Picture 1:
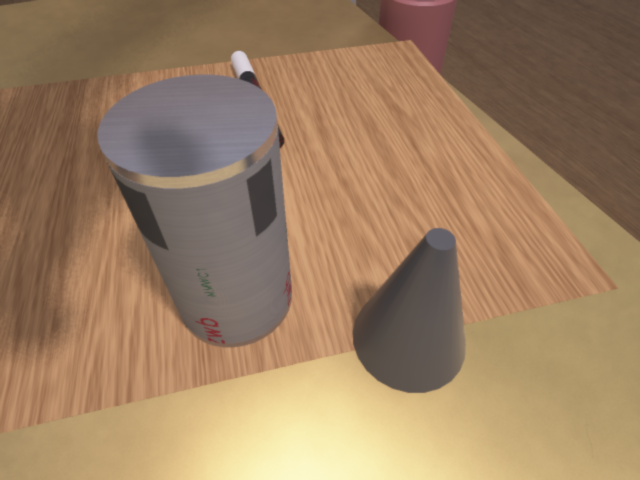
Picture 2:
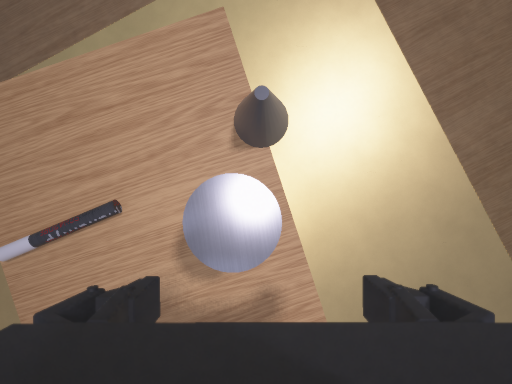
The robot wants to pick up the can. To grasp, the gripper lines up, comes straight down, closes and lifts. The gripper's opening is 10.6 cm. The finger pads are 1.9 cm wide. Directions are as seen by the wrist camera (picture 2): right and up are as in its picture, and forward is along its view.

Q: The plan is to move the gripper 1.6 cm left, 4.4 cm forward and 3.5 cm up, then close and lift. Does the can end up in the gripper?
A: Yes.
